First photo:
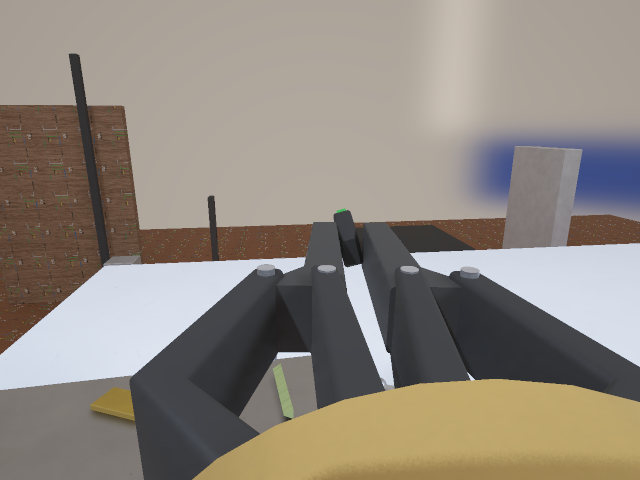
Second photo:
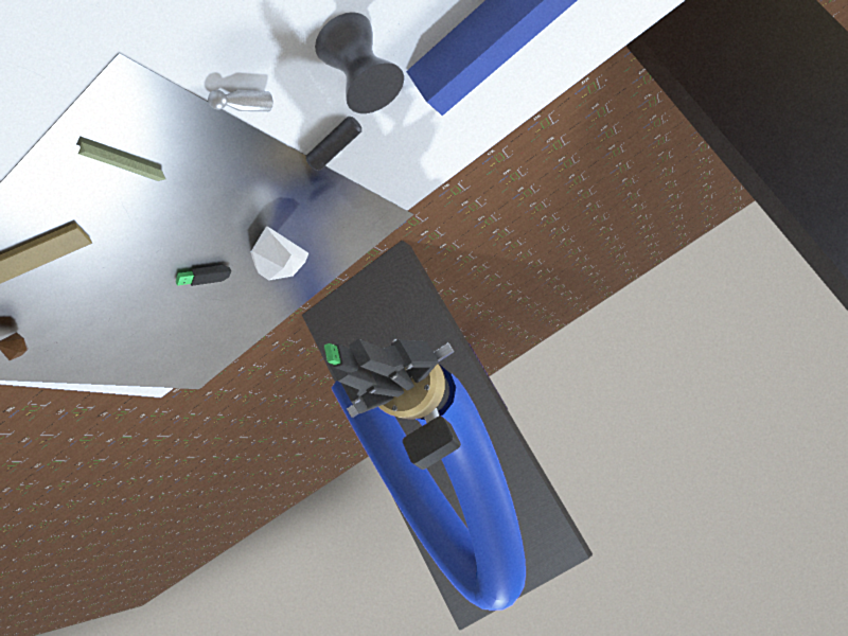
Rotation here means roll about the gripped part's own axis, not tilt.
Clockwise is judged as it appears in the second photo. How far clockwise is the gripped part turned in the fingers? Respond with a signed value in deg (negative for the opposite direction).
+16
